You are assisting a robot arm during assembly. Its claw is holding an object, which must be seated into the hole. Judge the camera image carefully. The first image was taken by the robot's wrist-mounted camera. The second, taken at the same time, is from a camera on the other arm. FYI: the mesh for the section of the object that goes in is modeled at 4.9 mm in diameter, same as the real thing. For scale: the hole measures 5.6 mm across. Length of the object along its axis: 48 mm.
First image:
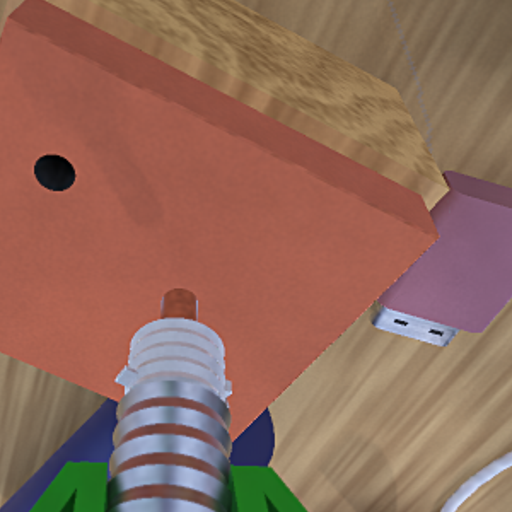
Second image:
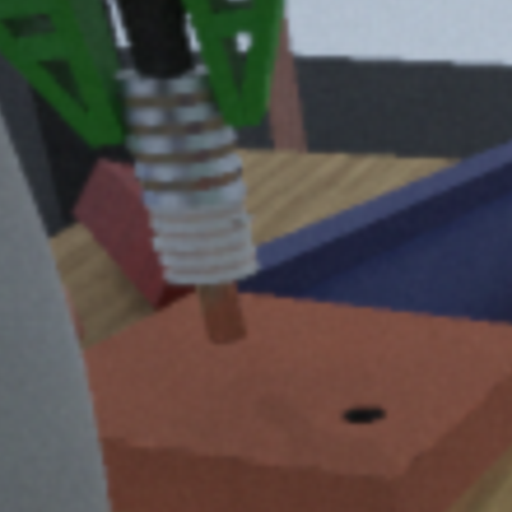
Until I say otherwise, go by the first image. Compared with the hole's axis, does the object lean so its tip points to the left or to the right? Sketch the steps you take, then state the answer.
Tip at (179,301)
20 mm back along its center line: (172,427)
If it were straight, that would be at (164,423)
The difference has a component of 9.3 px to the right
At about 9.1 px/mm, that's 9.3 / 9.1 = 1.0 mm
Its tail end leans asin(1.0 / 20) = 3° that way, so its tip points to the left
Final answer: Left
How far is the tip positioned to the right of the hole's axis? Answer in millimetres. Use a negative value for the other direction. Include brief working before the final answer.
Tip at (179,301), hole at (54,173)
Gap along the axis ≈ 5.4 mm
Pushed straight in, it lands at (182,275)
Its miss has a component of 151.0 px to the right
Scale that way ≈ 7.3 px/mm
Offset = 151.0 / 7.3 = 20.7 mm
Final answer: 20.7
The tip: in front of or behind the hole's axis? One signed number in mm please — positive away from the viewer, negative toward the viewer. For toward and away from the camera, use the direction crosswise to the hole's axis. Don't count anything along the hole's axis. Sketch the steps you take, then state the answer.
The first image: tip at (179,301), hole at (54,173)
The second image: tip at (228,338), hole at (363,415)
Let g be the gap along the axis, d the offset away from the first image's camera, and s the offset to the right in the first image
s ≈ 20.7 mm
In the first image it looks 7.9 mm out along the axis: 0.56 g + 0.81 d - 0.19 s = 7.9
In the second image it looks 11.6 mm out along the axis: 0.92 g + 0.37 d + 0.13 s = 11.6
Solving: g = 5.3 mm, d = 11.0 mm
Final answer: 11.0
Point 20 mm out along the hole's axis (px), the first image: (7,268)
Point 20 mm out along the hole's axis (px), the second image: (342,261)
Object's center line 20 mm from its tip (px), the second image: (192,185)
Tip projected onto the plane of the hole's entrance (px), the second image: (235,376)
